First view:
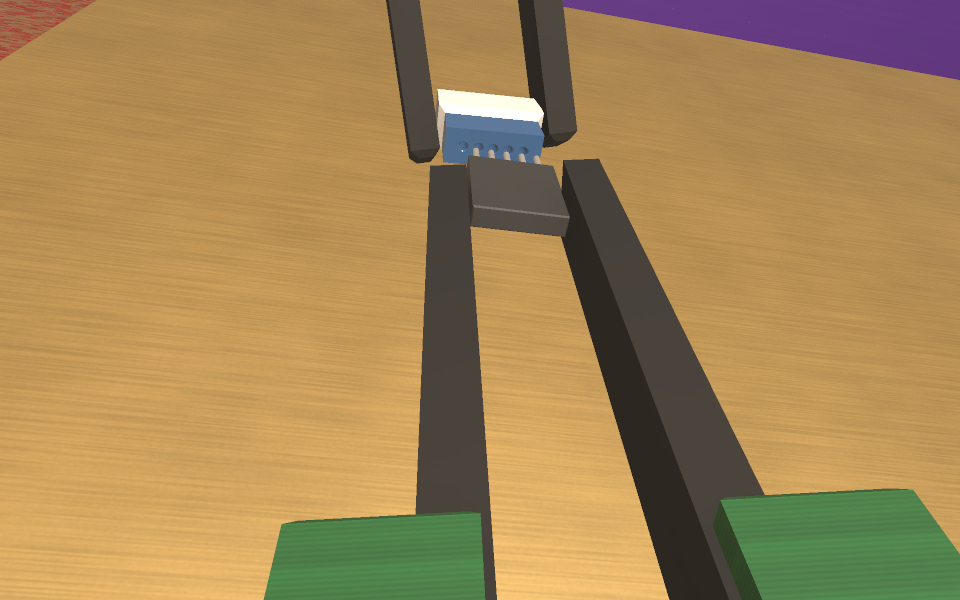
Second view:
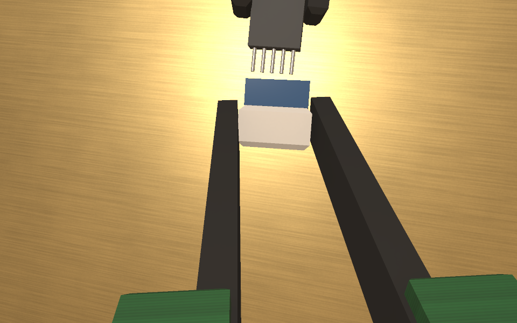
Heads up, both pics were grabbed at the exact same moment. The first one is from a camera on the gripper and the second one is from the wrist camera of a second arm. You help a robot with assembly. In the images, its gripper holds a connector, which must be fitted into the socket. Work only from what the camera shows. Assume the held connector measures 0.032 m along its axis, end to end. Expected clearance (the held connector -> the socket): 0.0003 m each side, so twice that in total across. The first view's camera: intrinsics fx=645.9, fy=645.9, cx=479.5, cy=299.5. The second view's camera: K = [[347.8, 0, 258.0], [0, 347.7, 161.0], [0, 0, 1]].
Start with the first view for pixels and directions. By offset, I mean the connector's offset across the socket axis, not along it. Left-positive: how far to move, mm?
2.5 mm

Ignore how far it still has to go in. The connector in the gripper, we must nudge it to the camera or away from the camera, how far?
To the camera, 0.9 mm.

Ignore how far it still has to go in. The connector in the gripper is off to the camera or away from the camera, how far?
Away from the camera, 0.9 mm.

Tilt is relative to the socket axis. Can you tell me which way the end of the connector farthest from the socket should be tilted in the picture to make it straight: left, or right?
Right

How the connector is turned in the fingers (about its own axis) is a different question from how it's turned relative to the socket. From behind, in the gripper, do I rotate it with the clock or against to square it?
against

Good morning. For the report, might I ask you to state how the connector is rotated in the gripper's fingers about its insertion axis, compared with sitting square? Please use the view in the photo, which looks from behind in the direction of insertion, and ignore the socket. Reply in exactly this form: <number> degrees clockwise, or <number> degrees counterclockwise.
10 degrees clockwise

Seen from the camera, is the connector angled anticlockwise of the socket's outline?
No
